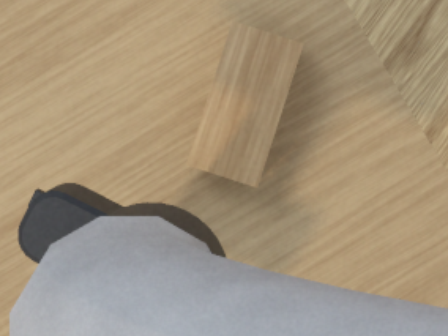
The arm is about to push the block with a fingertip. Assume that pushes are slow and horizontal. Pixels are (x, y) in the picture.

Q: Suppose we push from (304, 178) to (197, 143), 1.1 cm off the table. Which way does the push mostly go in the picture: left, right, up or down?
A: left

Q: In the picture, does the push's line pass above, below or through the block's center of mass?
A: Below it

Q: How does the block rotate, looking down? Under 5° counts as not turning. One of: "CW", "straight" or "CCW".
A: CW
